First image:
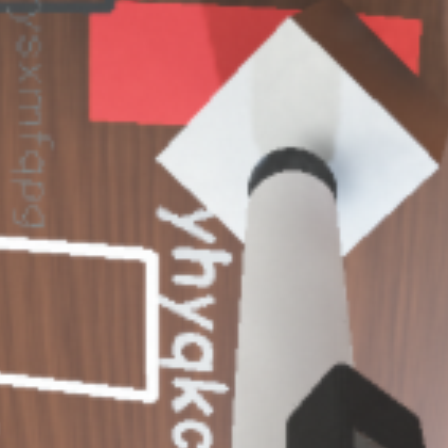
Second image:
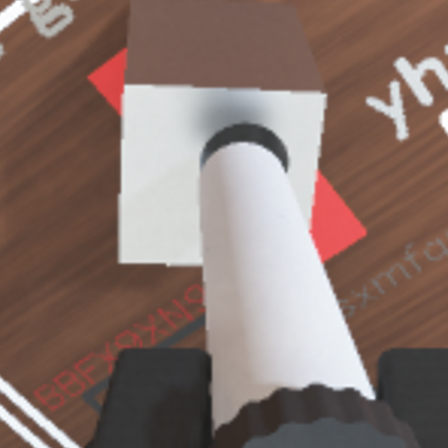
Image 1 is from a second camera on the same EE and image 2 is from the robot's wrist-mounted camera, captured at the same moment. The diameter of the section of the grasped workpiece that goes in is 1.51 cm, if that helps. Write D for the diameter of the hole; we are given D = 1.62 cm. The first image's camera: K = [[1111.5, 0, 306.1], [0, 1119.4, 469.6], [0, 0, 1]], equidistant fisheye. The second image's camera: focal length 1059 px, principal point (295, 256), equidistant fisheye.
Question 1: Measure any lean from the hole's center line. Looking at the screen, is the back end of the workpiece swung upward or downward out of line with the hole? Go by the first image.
downward

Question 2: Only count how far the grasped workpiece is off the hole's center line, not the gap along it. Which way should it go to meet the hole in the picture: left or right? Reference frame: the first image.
Left

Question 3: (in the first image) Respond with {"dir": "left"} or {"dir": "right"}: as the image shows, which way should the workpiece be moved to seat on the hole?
{"dir": "left"}

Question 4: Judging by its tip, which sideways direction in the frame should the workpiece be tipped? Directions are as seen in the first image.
Right

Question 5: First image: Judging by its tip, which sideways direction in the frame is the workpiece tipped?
Left

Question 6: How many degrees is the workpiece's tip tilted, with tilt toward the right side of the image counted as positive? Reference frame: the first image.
-11°
